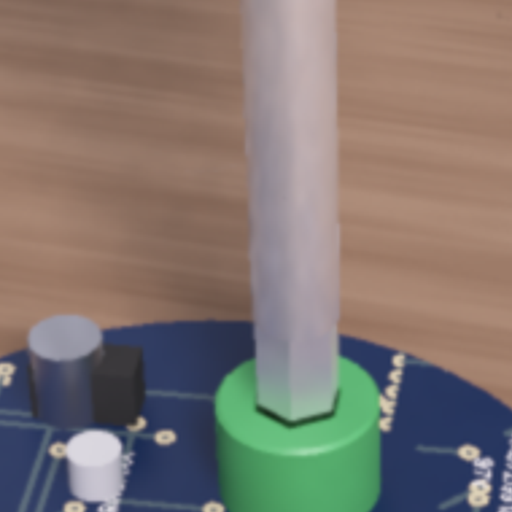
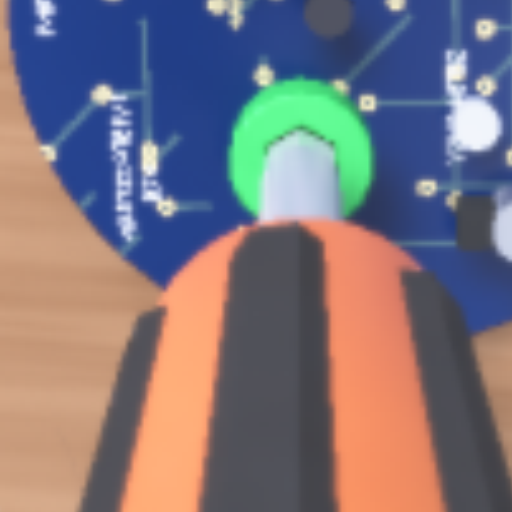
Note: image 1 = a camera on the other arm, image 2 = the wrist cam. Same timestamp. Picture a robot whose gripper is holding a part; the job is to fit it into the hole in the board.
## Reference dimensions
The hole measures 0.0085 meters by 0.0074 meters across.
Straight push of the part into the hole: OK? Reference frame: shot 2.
Yes. It's lined up and straight, so push it straight in.
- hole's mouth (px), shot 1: (297, 398)
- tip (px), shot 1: (298, 397)
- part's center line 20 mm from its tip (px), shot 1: (293, 226)
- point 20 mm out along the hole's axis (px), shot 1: (292, 227)
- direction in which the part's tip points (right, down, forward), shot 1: [0.04, 0.76, 0.65]
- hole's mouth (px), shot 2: (301, 164)
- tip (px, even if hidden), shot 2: (300, 164)
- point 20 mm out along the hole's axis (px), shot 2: (302, 204)
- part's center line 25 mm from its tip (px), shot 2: (301, 215)
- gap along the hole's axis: 0.2 mm
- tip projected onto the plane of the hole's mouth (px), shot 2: (300, 164)
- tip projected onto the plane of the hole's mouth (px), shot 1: (298, 398)
